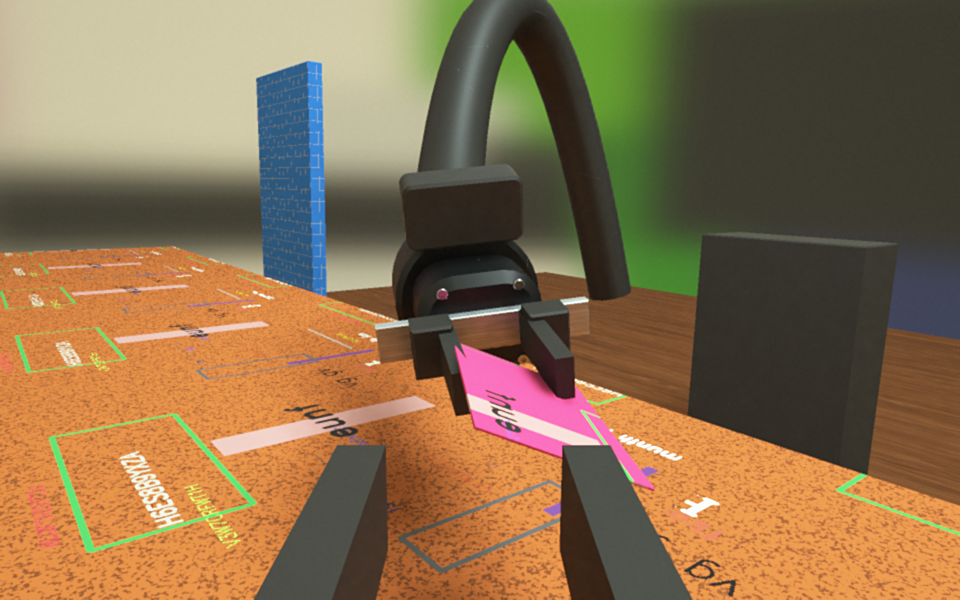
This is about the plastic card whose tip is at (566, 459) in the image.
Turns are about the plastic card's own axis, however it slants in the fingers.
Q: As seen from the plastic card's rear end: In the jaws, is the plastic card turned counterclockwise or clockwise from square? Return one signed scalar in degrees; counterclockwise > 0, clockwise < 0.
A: 28.1
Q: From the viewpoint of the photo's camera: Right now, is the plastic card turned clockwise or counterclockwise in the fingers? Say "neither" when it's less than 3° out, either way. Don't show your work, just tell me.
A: clockwise
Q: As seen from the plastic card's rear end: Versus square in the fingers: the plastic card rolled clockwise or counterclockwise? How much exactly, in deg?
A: counterclockwise, 28.1°
